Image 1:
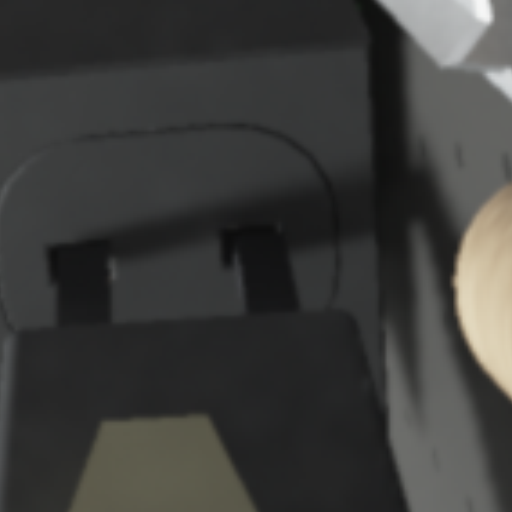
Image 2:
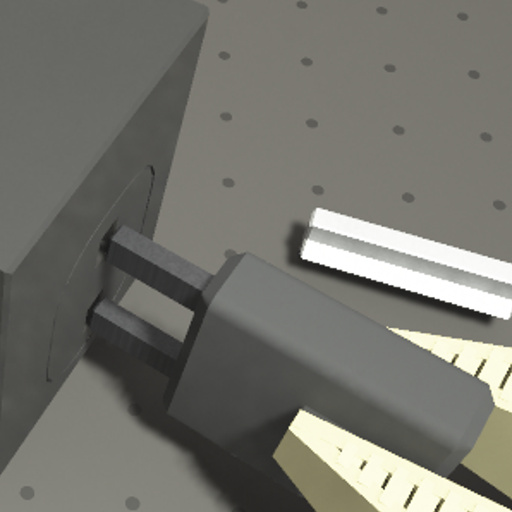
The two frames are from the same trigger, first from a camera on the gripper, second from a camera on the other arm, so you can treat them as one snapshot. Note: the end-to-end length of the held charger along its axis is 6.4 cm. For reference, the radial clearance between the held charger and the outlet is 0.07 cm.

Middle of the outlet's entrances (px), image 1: (166, 254)
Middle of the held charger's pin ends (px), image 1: (171, 250)
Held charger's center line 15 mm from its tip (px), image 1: (179, 333)
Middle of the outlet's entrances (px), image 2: (99, 278)
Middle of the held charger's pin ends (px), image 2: (103, 278)
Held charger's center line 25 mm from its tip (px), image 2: (225, 350)
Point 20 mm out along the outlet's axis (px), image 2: (200, 330)
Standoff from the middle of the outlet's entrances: 0.4 mm
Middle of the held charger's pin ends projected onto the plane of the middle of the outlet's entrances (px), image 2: (101, 277)
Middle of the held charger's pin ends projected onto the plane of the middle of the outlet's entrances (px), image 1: (171, 248)
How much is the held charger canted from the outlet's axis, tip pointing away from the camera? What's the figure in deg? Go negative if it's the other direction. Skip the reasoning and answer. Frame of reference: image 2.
1
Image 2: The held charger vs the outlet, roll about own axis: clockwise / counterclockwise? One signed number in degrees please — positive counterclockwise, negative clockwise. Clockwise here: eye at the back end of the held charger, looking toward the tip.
-2
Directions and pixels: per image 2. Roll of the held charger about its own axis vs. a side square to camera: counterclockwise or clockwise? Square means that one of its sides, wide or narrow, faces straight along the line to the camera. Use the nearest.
Clockwise
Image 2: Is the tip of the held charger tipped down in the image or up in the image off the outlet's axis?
Up
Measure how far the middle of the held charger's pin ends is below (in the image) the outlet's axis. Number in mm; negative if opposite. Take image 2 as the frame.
-0.3
